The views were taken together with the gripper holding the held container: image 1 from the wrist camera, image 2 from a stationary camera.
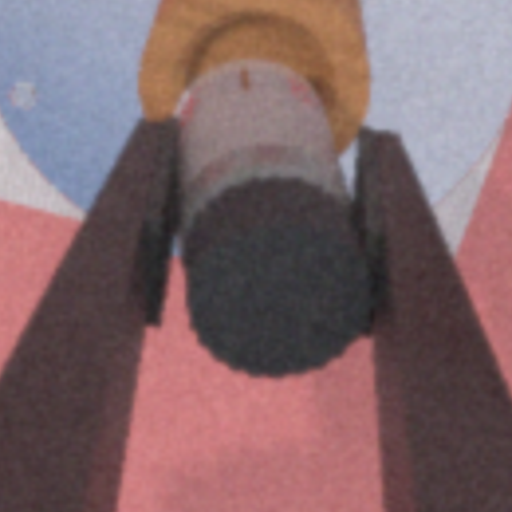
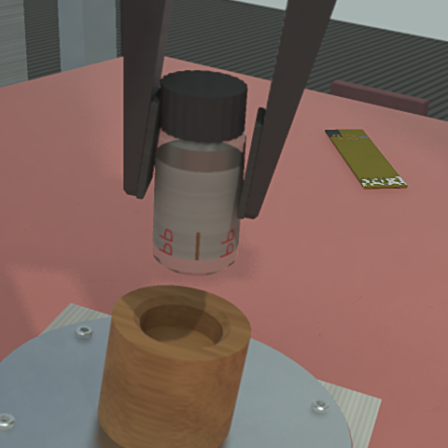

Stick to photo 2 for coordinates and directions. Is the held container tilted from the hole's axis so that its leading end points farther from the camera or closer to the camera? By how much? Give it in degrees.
0°
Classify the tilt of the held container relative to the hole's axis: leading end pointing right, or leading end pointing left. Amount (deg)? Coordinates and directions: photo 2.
7° right
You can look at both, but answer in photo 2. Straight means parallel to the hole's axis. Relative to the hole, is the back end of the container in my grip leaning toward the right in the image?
No
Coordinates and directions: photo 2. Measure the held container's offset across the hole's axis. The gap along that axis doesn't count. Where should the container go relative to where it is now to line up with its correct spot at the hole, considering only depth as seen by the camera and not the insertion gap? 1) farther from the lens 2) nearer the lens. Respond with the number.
1
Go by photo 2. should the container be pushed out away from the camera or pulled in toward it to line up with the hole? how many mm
pushed out away from the camera, 3.5 mm
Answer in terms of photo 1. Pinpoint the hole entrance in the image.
x=254, y=87
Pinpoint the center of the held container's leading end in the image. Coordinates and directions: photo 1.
x=248, y=124
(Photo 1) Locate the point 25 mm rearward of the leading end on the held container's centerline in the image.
x=261, y=200
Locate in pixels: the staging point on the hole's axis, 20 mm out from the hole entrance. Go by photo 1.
x=249, y=137
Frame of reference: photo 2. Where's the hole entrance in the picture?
x=182, y=320
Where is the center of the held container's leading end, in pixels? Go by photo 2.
x=194, y=258
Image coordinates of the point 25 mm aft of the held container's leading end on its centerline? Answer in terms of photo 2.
x=199, y=177
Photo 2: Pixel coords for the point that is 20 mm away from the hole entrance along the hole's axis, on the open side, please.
x=193, y=261
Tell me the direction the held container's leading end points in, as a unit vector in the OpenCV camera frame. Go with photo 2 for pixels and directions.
[-0.11, 0.89, 0.45]
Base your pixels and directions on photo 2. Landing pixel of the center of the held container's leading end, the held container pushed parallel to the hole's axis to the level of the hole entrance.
x=182, y=327
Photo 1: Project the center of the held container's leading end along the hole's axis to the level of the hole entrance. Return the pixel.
x=253, y=68
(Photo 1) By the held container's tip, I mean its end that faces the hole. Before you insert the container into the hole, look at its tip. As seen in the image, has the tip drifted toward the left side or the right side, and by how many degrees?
The left side, 7 degrees
